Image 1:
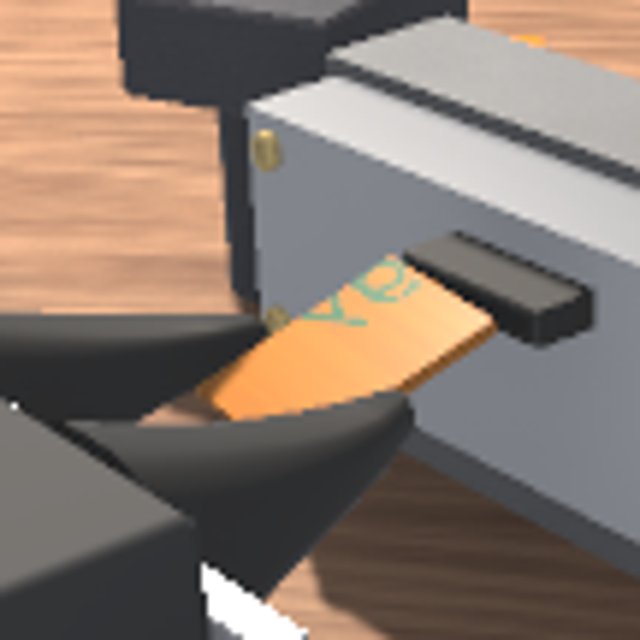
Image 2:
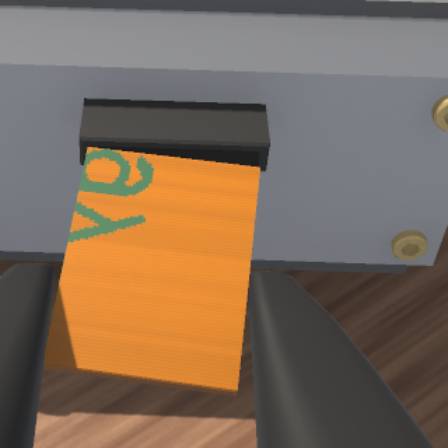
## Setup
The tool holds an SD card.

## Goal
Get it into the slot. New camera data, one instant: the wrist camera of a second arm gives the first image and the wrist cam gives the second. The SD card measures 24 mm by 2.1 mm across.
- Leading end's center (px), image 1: (444, 292)
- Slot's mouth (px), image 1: (466, 299)
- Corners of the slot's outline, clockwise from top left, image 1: (406, 262), (529, 318), (529, 338), (407, 281)
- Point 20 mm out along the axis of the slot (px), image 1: (342, 346)
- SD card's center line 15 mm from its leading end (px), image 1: (349, 356)
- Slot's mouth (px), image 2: (173, 155)
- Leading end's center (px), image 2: (173, 160)
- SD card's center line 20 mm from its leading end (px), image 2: (152, 291)
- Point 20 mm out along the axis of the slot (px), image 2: (172, 255)
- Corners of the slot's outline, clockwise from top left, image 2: (87, 145), (260, 151), (258, 166), (88, 160)
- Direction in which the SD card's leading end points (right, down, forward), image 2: [0.15, -0.88, 0.44]
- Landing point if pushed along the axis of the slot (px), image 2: (173, 144)
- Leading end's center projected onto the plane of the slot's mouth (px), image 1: (465, 284)
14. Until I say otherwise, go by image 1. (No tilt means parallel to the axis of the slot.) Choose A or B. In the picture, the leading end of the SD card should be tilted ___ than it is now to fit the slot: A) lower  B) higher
A
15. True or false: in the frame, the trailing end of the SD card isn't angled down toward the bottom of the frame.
False
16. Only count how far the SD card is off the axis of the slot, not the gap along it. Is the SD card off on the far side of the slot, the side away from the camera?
No
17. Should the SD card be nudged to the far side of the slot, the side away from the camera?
Yes
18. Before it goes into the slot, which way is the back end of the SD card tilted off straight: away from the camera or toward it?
The back end is tilted 15° away from the camera.
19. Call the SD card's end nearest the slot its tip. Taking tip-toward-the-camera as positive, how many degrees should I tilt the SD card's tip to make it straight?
-15 degrees
